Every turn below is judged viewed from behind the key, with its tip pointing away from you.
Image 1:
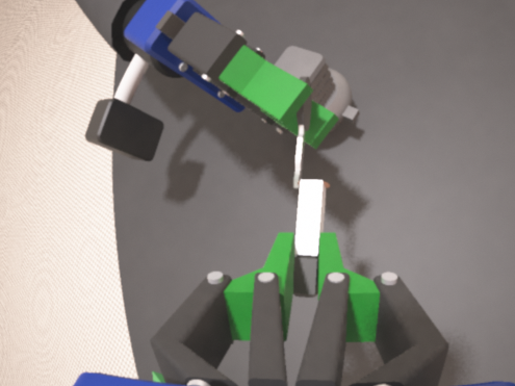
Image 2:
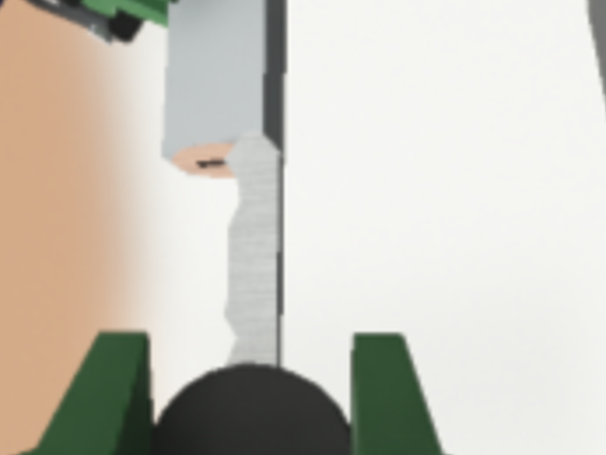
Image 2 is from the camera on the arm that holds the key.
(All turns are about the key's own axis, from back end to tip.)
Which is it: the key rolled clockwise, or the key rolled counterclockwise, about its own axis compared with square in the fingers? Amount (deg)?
counterclockwise, 19.0°
